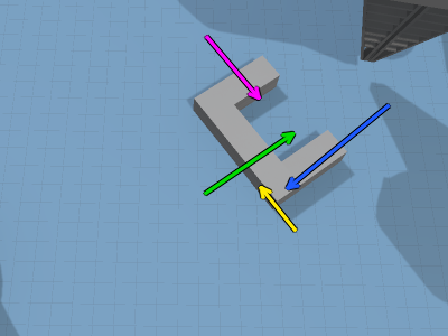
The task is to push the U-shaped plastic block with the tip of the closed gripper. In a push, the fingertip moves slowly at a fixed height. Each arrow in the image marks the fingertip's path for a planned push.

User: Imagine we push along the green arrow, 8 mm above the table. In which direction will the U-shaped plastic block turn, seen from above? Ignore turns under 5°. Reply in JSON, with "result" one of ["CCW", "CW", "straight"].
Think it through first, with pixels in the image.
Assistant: The push goes from [205, 193] to [293, 133].
In the image, it goes mostly right.
The center of mass is at [260, 134].
The push's line passes below the center of mass.
Pushing right, below the center of mass, turns it counterclockwise.
Answer: {"result": "CCW"}
